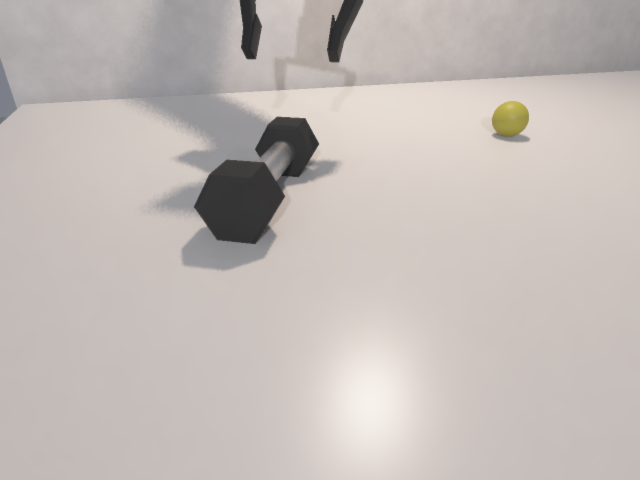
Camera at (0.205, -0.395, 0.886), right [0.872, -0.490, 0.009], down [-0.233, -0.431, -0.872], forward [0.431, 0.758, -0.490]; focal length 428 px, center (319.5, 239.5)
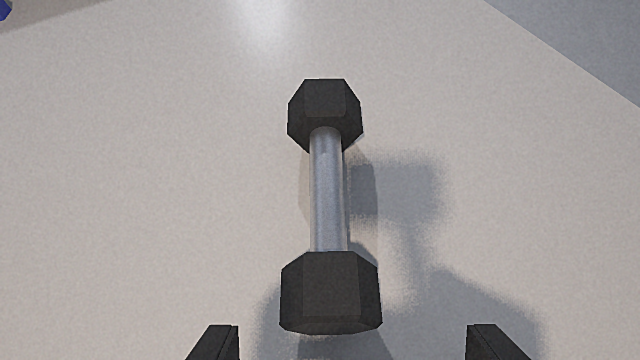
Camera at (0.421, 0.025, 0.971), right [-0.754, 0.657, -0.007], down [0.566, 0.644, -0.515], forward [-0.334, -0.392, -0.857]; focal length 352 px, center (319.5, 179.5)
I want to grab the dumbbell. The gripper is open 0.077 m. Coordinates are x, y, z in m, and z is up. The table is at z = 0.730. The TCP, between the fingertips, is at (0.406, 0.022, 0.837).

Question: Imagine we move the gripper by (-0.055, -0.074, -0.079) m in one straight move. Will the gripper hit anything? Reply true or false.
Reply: false

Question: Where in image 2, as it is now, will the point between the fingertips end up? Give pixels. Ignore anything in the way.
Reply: (326, 210)

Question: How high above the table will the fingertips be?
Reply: 0.029 m

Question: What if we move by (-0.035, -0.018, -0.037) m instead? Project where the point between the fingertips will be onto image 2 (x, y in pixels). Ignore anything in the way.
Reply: (372, 275)
